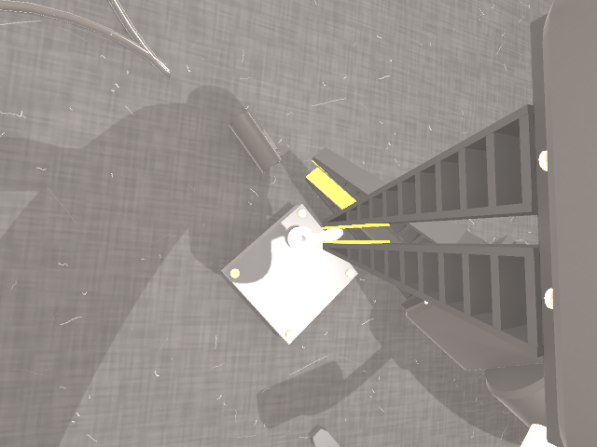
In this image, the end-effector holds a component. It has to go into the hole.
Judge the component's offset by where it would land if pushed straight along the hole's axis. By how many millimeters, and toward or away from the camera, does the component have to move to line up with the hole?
2.3 mm away from the camera.

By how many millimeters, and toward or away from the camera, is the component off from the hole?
2.3 mm toward the camera.

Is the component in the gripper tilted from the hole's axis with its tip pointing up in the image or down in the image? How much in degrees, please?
Down, 6°

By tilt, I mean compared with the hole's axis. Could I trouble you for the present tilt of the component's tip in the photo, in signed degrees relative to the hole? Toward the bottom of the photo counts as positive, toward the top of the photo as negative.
+6°

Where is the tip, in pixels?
(310, 240)

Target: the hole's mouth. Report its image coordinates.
(302, 238)

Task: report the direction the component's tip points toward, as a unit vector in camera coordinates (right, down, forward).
[-0.35, 0.13, 0.93]

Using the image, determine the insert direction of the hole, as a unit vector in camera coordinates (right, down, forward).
[-0.35, 0.03, 0.94]

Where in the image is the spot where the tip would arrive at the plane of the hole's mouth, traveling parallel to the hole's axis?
(299, 240)

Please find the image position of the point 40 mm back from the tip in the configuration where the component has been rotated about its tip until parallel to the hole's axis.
(335, 240)
